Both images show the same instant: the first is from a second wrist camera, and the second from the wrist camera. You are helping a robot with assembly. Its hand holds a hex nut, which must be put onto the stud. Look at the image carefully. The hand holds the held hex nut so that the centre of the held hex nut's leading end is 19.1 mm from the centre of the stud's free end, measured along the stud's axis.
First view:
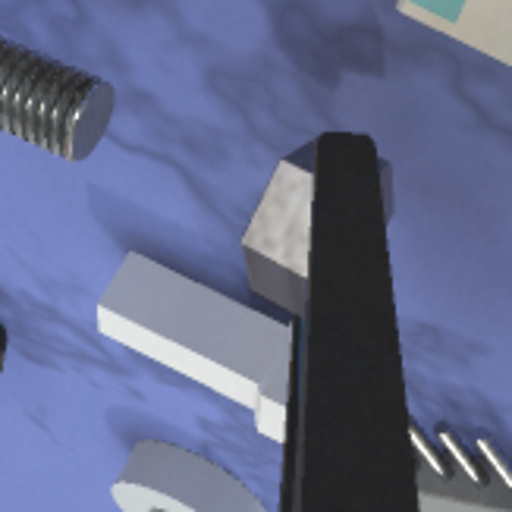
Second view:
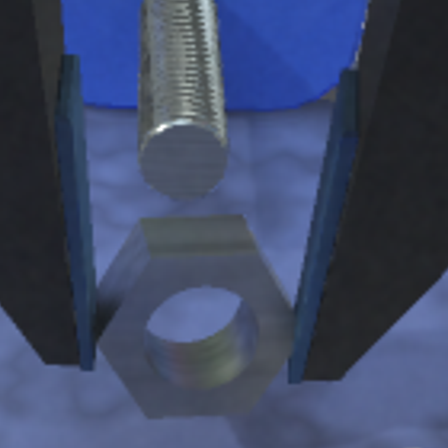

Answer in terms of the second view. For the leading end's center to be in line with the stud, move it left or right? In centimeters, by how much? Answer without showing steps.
0.0 cm

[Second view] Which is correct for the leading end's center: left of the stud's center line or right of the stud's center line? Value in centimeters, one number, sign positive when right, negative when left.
0.0

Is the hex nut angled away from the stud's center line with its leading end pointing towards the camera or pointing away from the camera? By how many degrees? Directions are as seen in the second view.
Away, 7°

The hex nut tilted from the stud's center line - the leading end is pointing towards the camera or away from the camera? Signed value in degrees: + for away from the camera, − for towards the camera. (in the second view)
7

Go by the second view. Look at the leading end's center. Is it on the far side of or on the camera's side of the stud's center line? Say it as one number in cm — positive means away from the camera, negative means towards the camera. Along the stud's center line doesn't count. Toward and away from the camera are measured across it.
0.0

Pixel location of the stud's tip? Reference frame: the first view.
(93, 122)

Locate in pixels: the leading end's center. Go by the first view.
(286, 207)

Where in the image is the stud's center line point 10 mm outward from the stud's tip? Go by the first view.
(193, 166)

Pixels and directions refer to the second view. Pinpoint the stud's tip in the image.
(183, 162)

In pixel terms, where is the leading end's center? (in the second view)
(187, 294)

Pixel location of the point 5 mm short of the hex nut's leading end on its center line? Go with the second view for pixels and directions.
(197, 326)

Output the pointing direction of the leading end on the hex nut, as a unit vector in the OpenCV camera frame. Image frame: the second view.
[-0.11, -0.55, 0.83]

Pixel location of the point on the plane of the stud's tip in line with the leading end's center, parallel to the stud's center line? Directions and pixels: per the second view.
(182, 162)

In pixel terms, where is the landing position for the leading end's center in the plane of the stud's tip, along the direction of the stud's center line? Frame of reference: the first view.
(93, 123)
